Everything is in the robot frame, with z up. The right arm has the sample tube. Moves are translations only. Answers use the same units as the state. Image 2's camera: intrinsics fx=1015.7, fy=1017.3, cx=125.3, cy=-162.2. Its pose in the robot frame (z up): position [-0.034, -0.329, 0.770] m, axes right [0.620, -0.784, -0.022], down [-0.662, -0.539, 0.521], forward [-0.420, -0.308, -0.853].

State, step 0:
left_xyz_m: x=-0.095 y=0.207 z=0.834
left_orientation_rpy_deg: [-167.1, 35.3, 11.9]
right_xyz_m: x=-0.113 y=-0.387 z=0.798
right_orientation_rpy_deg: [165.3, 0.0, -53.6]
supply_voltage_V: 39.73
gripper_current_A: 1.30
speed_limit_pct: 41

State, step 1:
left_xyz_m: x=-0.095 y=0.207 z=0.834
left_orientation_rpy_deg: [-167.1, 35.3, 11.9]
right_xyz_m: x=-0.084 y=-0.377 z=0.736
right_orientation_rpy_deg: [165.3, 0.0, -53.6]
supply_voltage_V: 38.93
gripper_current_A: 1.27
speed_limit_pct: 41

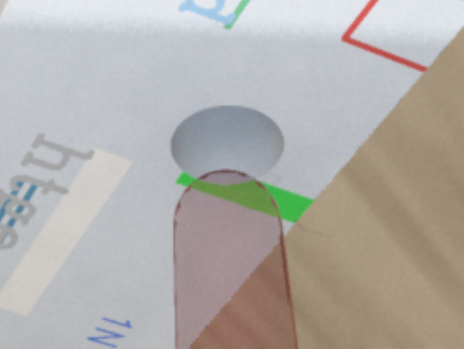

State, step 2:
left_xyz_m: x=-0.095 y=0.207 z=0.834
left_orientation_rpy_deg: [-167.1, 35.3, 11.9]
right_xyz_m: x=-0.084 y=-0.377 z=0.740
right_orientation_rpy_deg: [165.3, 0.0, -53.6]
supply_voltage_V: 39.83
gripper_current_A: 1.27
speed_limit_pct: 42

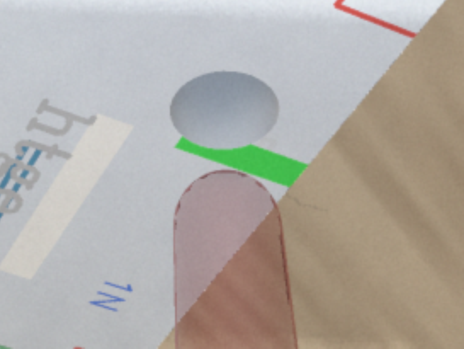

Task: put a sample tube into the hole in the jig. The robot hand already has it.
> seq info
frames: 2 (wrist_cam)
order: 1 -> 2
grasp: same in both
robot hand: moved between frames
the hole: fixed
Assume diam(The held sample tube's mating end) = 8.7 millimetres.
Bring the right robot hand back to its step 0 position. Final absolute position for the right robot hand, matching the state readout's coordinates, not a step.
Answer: x=-0.113 y=-0.387 z=0.798
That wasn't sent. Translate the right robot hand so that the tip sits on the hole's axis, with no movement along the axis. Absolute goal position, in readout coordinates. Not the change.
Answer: x=-0.082 y=-0.375 z=0.740
